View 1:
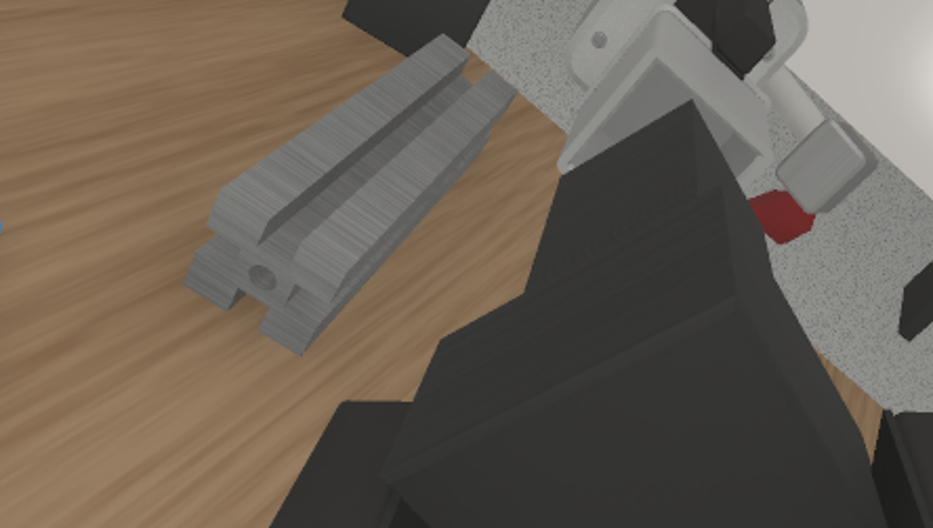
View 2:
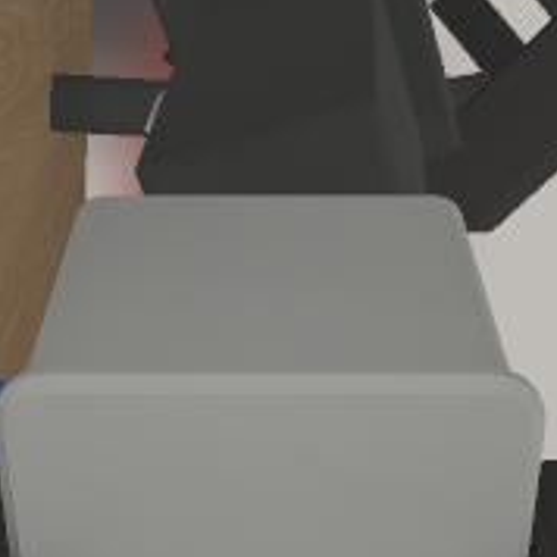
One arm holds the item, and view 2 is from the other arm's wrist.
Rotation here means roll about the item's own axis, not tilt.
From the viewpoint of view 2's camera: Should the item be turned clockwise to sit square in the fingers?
No
